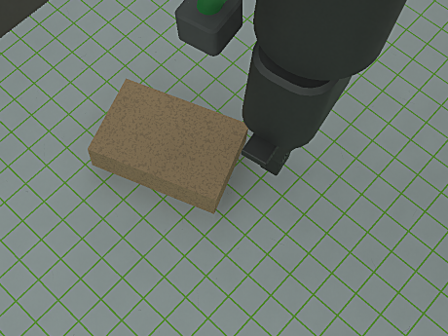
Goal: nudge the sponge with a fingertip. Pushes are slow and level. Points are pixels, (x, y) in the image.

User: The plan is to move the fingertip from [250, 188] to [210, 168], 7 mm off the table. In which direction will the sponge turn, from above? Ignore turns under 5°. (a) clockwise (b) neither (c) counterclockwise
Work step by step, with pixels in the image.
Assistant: In the image, it goes mostly left.
The center of mass is at [169, 145].
The push's line passes through the center of mass.
Pushing left, through the center of mass, slides it with almost no turn.
Answer: b
